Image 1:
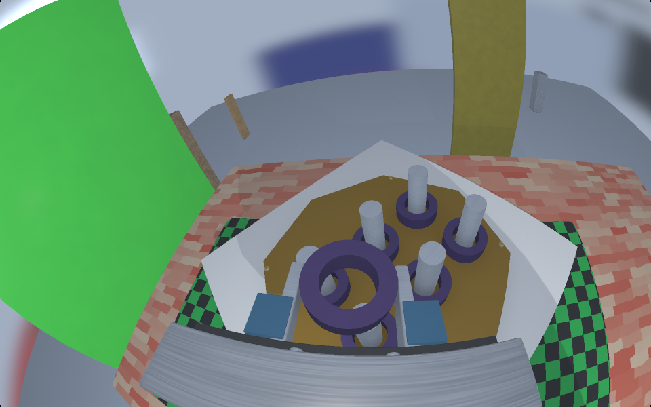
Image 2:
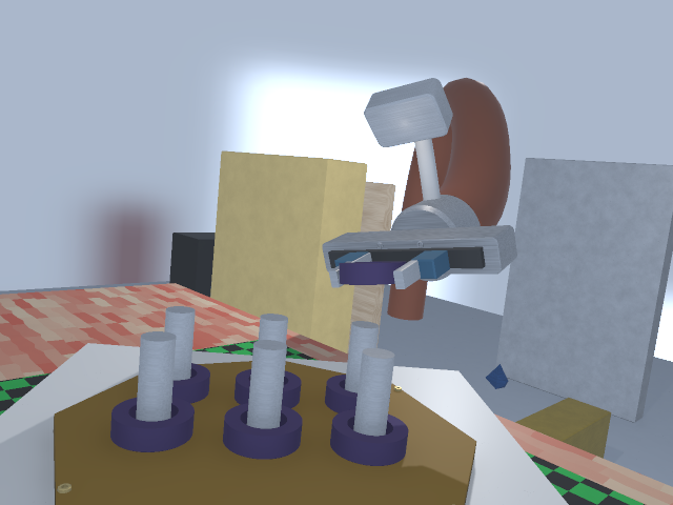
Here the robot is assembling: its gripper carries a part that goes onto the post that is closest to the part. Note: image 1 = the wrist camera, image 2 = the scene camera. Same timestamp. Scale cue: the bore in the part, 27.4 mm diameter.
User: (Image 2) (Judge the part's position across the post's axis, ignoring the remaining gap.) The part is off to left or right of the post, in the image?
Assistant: Right
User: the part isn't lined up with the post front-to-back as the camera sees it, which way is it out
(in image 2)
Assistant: forward, toward the camera
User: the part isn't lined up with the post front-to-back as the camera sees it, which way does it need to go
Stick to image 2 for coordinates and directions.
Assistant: back, away from the camera
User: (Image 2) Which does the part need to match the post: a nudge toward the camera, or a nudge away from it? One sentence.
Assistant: It needs a nudge away from the camera.
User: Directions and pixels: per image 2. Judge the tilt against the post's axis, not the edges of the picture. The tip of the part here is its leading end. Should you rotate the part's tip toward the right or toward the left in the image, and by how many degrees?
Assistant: Toward the left, 8°
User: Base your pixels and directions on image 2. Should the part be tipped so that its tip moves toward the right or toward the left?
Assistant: Its tip should move toward the left.
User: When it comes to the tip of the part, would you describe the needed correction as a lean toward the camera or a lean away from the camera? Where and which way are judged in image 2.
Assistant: Away
